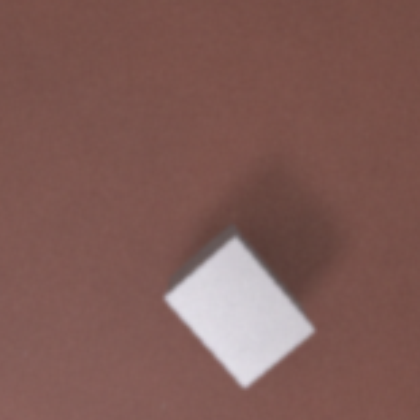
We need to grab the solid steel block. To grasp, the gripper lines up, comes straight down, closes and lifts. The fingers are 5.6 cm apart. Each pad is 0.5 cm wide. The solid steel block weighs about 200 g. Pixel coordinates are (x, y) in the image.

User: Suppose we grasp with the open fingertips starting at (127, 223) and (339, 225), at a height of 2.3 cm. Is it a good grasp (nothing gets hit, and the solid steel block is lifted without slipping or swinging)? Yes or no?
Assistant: No
